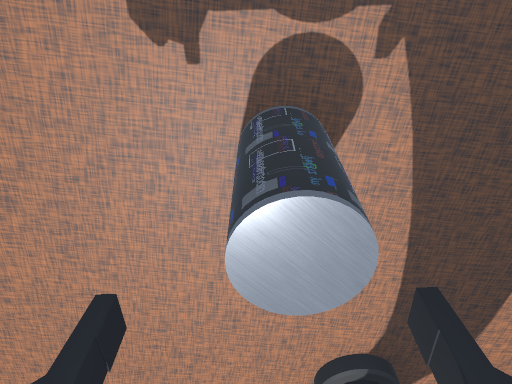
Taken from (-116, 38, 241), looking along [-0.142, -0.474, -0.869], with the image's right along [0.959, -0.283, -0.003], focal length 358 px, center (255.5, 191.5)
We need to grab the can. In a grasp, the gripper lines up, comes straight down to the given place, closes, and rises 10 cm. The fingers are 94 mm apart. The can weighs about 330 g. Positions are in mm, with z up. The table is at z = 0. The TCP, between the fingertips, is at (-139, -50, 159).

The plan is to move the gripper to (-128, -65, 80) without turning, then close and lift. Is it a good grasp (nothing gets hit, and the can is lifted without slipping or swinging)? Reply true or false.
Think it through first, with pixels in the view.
Open fingertips: (201, 211) and (378, 206)
Their height above the table: 80 mm
Way in: clear.
The fingers overlap it by 42 mm from their tips.
Width at the pads: 65 mm
Once gripped, the pads press on it head-on.
Weight: about 330 g
Center of mass: (289, 192), 1 mm horizontally from the middle of where it's gripped
The pads can hold that.
Answer: true

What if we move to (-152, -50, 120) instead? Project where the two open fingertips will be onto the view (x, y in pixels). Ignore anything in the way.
(123, 246) and (344, 241)

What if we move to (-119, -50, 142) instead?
(188, 263) and (451, 257)
